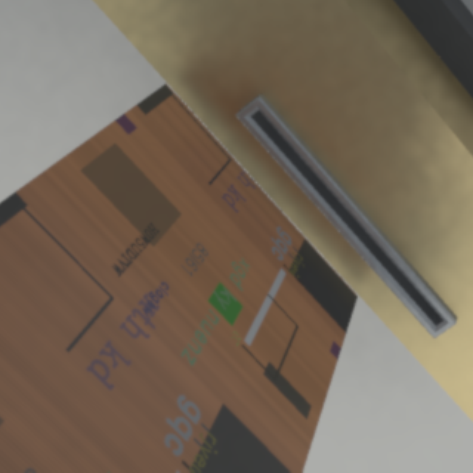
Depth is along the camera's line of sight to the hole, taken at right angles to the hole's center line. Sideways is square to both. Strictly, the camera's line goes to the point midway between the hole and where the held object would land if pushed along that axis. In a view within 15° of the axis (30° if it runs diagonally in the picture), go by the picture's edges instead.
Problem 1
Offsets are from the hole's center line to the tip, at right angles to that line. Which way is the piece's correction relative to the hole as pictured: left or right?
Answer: Right
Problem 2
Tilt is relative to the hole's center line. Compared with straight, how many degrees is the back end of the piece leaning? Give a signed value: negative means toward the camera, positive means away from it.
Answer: +2°
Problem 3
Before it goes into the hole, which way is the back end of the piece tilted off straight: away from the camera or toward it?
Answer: The back end is tilted 2° away from the camera.
